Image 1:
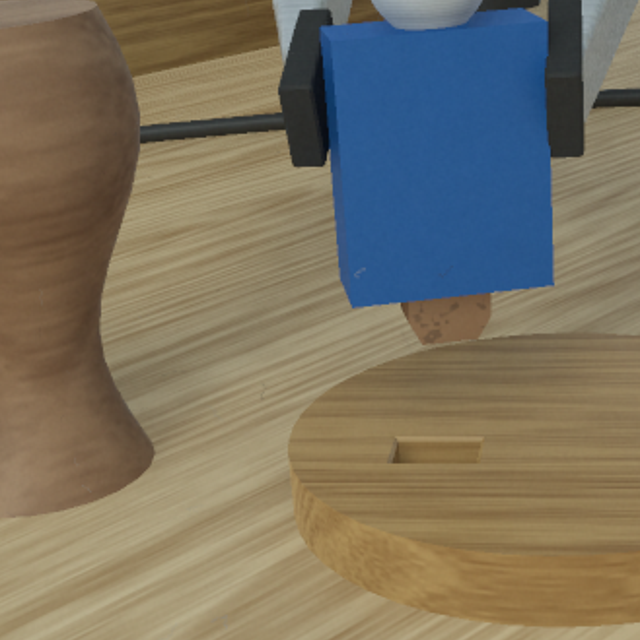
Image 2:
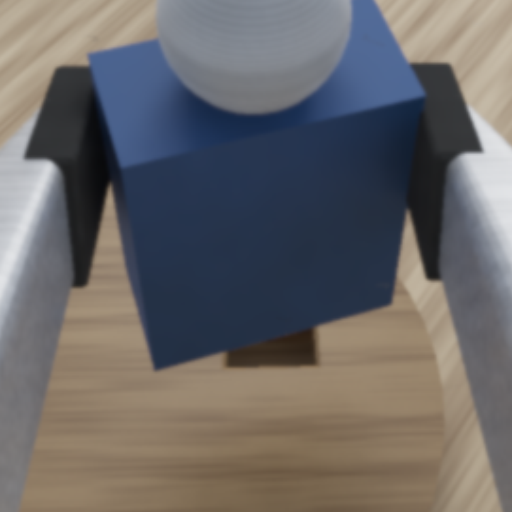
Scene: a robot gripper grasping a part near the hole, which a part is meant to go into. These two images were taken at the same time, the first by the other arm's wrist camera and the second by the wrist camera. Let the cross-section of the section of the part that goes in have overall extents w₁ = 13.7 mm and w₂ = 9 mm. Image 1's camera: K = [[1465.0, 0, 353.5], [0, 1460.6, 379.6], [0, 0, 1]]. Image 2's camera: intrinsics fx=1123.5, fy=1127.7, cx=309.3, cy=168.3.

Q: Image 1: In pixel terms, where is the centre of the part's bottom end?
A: (447, 335)
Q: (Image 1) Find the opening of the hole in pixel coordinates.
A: (436, 449)
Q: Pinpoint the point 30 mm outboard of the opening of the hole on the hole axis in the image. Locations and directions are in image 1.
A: (426, 280)
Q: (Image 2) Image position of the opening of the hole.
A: (270, 338)
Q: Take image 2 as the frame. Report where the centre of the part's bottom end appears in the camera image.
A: (258, 323)
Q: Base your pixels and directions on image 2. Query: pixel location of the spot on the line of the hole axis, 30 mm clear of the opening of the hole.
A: (270, 229)
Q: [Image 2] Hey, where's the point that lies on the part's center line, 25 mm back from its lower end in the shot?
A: (256, 221)
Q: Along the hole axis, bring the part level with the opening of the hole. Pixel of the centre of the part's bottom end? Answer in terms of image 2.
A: (259, 381)
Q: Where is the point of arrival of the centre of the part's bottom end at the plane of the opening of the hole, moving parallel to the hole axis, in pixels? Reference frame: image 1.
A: (452, 431)
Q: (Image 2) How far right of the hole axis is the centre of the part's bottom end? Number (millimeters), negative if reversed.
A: -2
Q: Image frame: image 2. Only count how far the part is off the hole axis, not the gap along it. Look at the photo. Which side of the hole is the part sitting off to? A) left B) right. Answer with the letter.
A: A
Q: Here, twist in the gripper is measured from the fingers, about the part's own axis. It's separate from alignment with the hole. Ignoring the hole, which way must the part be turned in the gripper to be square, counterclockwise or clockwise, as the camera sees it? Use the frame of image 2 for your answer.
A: It must be turned clockwise in the gripper.
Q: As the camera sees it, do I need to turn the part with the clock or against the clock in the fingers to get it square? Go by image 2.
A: with
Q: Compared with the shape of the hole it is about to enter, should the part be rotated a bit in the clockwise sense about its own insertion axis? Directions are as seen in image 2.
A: Yes
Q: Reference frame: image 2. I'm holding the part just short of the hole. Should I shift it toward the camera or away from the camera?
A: I should shift it away from the camera.
